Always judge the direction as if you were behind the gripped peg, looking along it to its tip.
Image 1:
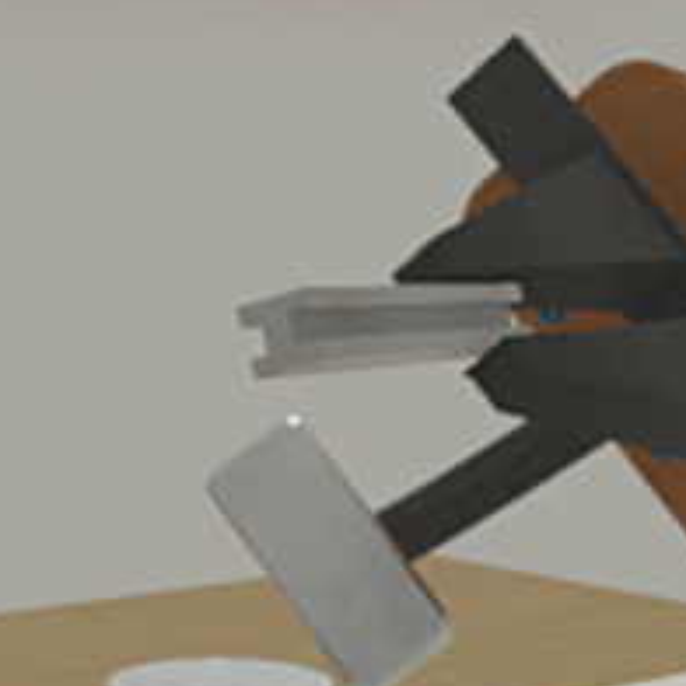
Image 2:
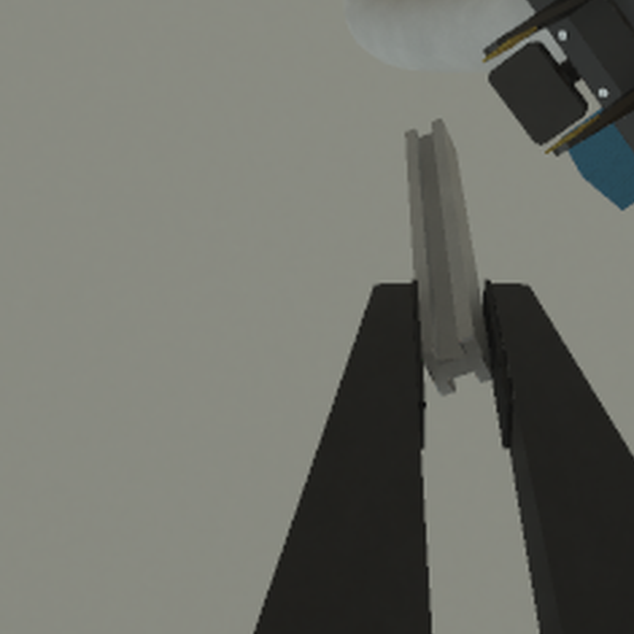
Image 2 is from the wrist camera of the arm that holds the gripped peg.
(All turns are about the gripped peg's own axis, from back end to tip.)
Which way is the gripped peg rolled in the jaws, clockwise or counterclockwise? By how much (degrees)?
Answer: Counterclockwise, 24 deg

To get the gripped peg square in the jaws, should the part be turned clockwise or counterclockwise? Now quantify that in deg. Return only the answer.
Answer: Clockwise, 24 deg
